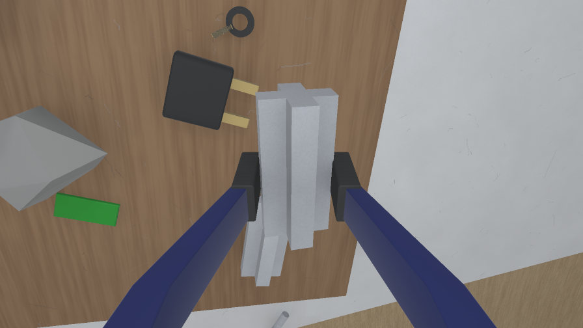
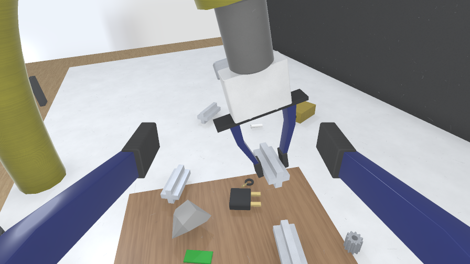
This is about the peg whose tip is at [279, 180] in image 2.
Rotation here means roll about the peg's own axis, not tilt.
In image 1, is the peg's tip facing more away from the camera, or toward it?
away
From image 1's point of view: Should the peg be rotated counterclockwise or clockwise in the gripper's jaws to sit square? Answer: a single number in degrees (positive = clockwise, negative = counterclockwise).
11.4
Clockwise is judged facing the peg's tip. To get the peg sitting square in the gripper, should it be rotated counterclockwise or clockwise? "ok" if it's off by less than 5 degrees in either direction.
counterclockwise
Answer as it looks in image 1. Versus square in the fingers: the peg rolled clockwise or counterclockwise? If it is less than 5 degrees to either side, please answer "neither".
counterclockwise
